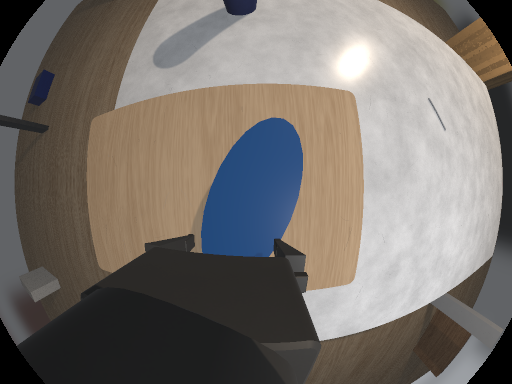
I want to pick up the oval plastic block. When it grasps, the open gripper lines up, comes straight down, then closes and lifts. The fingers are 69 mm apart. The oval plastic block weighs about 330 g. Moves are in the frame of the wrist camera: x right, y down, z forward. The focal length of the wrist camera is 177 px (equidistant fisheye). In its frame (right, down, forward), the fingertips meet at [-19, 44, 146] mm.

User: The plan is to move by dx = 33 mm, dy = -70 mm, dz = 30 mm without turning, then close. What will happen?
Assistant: A finger hits the oval plastic block on the way in.

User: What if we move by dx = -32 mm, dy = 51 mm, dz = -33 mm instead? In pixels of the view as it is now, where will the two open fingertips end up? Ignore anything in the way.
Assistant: [155, 302] and [234, 317]

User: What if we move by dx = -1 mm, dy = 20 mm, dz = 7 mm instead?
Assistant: [197, 258] and [271, 263]

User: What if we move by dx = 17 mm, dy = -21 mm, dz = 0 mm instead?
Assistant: [212, 217] and [294, 220]

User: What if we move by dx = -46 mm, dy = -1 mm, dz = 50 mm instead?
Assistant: [173, 226] and [228, 230]

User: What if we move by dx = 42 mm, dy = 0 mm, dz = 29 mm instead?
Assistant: [243, 234] and [310, 235]

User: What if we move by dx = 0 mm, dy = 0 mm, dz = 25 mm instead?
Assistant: [202, 234] and [271, 237]

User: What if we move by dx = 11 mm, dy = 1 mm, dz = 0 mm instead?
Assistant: [207, 242] and [286, 245]

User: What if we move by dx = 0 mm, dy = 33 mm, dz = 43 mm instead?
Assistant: [209, 257] and [269, 261]
